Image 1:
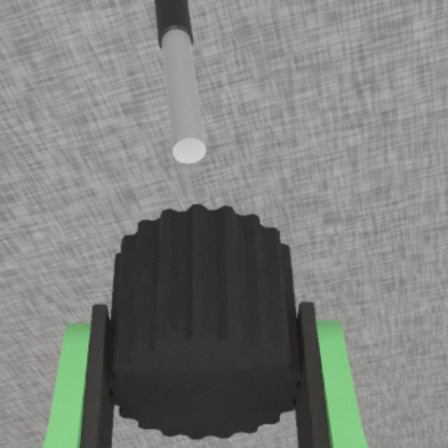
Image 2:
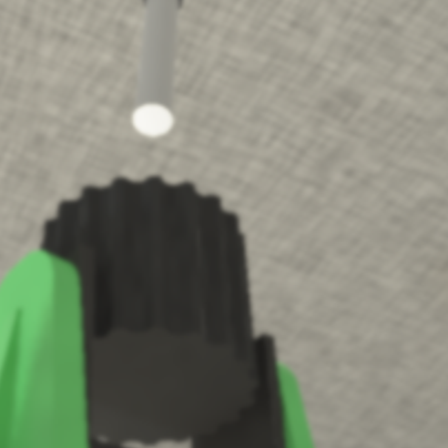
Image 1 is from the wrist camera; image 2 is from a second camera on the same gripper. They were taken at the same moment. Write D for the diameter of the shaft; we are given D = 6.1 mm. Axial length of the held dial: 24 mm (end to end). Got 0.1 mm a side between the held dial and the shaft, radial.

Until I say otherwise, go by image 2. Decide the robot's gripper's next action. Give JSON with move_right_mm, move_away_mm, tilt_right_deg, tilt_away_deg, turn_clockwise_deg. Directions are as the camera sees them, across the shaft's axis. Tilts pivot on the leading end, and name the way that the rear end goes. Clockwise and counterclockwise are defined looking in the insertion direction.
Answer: {"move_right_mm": -0.1, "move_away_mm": 0.1, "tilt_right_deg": -4, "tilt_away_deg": -3, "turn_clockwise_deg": 0}
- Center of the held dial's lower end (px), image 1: (203, 266)
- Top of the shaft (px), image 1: (189, 151)
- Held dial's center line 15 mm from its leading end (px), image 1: (204, 342)
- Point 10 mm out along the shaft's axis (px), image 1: (194, 189)
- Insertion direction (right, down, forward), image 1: [-0.10, -0.80, 0.60]
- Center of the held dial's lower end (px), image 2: (142, 246)
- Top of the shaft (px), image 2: (152, 120)
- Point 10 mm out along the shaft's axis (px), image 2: (149, 162)
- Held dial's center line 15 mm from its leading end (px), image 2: (143, 333)
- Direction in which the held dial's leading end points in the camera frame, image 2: [-0.01, -0.80, 0.60]
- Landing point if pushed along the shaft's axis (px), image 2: (153, 119)
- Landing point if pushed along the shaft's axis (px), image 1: (189, 151)
